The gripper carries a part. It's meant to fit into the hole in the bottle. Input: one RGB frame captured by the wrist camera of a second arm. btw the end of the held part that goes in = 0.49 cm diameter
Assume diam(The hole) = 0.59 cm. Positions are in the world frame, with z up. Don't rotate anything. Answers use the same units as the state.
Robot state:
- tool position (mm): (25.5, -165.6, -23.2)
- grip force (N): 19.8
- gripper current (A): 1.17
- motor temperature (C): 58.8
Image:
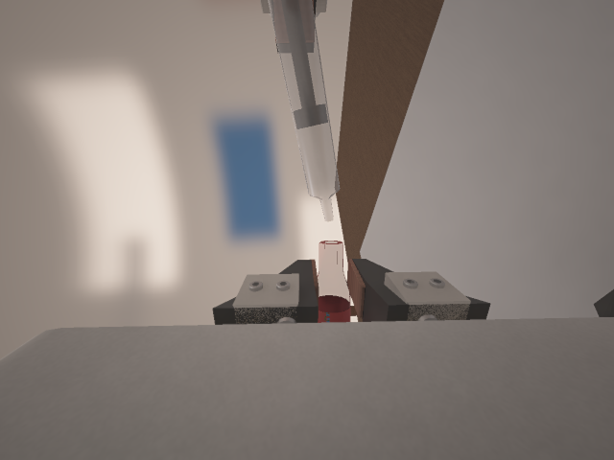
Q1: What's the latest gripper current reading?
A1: 1.17 A
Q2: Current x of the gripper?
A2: 25.5
